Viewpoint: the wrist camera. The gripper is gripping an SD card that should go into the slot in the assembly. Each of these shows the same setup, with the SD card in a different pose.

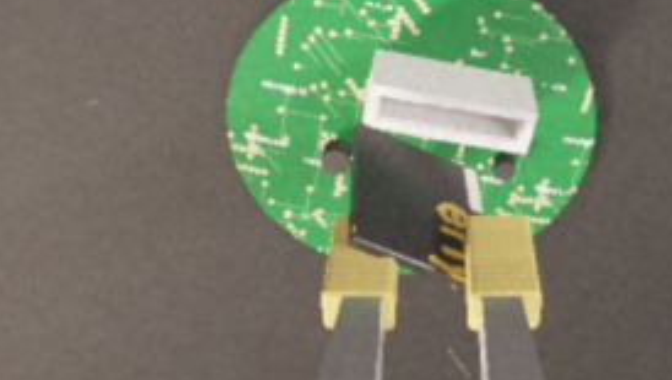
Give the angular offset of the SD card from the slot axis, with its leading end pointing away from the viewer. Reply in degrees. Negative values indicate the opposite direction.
-1

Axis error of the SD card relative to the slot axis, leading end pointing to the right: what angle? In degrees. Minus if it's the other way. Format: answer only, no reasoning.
-3

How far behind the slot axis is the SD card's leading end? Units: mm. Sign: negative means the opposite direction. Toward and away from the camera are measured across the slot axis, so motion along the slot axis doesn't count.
3.3

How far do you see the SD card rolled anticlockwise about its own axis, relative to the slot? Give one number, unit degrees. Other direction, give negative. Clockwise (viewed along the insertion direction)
-18

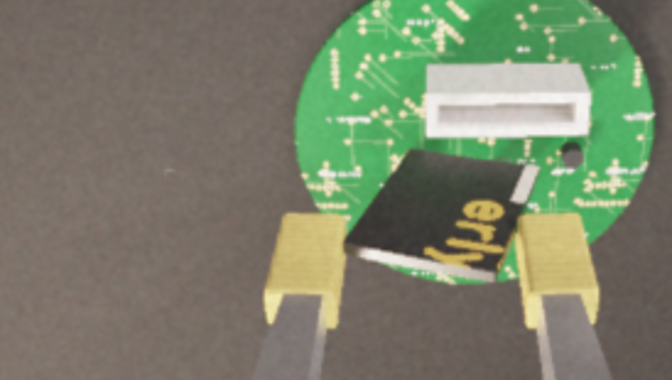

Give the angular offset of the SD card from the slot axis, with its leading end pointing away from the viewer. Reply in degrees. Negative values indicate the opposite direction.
3

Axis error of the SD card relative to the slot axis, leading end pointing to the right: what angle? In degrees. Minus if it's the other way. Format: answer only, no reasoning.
17

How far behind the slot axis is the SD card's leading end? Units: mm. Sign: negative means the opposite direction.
3.2

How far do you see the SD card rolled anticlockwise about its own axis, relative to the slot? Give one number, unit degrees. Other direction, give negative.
0

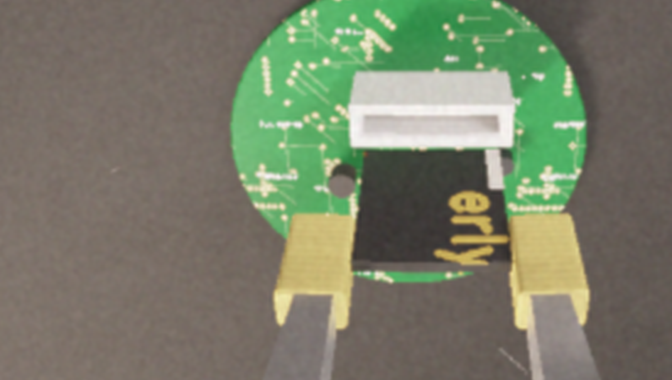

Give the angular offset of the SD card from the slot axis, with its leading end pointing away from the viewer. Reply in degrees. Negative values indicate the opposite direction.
0

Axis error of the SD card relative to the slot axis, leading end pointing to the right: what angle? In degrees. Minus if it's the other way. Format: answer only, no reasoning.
0

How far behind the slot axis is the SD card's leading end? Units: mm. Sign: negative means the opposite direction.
0.0

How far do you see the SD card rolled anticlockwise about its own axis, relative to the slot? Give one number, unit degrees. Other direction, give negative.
0
